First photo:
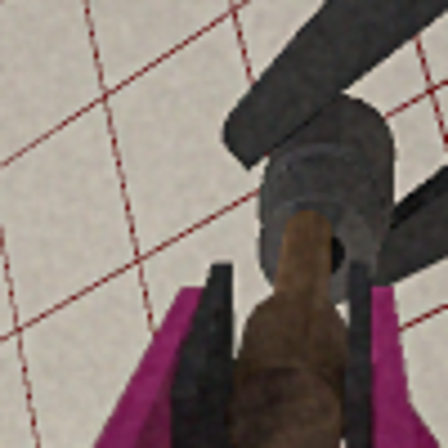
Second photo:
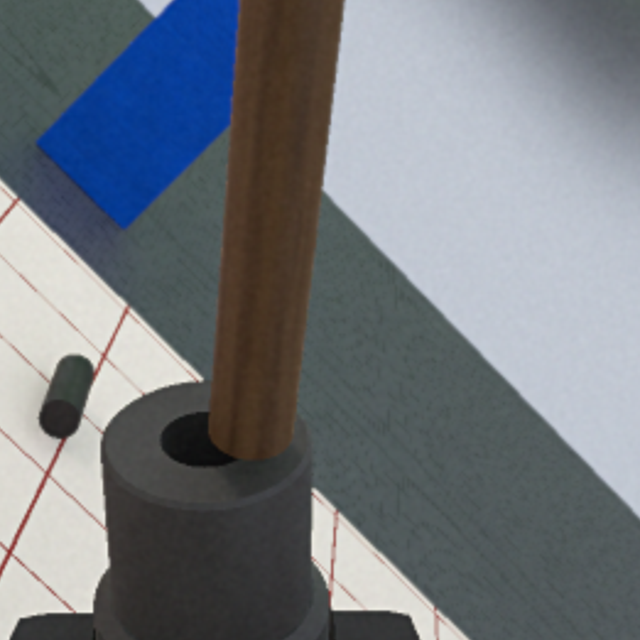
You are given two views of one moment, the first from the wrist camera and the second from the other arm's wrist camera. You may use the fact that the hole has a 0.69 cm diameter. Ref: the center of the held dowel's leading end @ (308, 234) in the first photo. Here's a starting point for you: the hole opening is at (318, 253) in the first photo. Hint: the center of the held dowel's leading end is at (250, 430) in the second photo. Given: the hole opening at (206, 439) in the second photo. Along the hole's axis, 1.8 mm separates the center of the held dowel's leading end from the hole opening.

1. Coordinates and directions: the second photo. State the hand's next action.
Swing the held dowel's rear end 4 deg to the left and 7 deg away from the viewer, pivoting on its tip. Move the held dowel 3 mm to the left and 1 mm away from the viewer. Then slide it straight in.

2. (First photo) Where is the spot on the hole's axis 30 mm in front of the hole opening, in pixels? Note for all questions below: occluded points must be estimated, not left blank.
(302, 359)

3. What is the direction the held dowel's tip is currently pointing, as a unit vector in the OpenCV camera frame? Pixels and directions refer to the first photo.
[0.00, -0.27, 0.96]

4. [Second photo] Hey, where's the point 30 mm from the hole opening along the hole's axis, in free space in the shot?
(194, 63)

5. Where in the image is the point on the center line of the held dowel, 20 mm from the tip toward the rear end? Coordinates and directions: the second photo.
(272, 207)

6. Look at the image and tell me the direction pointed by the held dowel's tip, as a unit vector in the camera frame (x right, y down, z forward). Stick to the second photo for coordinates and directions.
[-0.06, 0.69, 0.72]

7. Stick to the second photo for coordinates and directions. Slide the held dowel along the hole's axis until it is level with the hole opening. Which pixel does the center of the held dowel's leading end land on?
(251, 449)

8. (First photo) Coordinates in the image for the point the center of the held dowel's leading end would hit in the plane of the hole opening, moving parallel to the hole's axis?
(309, 229)

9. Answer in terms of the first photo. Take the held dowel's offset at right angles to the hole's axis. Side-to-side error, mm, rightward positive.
-2 mm

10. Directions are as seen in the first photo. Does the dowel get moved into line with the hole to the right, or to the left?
right
